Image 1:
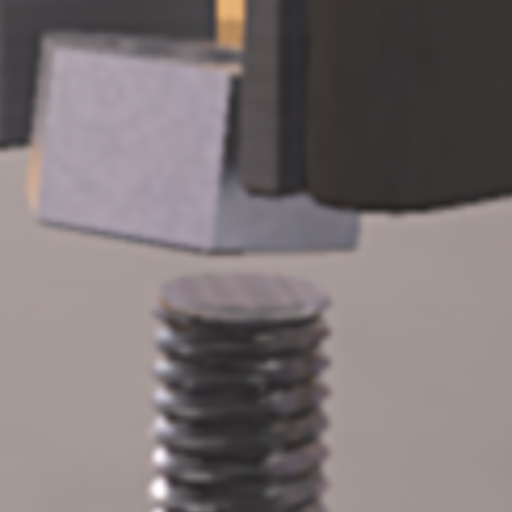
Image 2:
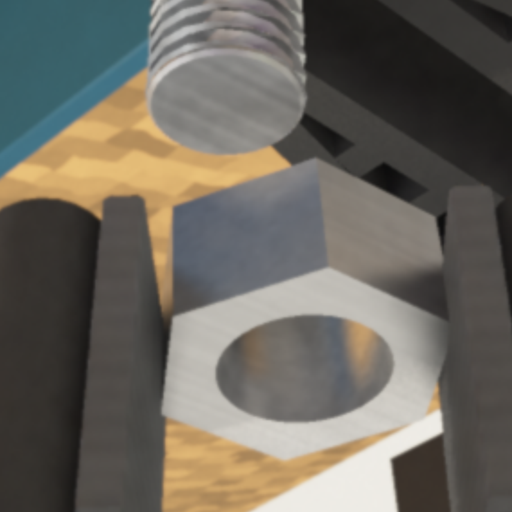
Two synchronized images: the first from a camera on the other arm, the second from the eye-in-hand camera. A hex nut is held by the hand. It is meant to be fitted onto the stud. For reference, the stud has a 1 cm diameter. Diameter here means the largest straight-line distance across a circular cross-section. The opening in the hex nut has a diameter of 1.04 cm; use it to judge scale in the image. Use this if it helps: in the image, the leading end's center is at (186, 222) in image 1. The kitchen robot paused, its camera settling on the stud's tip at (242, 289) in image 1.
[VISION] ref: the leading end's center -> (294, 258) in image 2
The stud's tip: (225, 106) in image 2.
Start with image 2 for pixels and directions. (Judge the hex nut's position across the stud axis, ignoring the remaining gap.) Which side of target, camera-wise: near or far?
Far.

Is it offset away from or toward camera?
Away

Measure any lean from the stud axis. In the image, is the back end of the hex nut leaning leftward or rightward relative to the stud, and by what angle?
Rightward, 2.7°

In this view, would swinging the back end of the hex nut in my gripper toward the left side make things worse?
No
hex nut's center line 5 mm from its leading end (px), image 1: (196, 123)
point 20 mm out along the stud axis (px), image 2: (221, 400)
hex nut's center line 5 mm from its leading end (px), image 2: (300, 322)
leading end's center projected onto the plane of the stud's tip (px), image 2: (292, 194)
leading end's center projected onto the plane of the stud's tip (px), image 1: (184, 325)

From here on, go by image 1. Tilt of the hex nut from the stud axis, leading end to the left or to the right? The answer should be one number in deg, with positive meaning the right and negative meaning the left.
-5.0

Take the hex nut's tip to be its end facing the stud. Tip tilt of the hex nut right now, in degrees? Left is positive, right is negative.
+5.0°
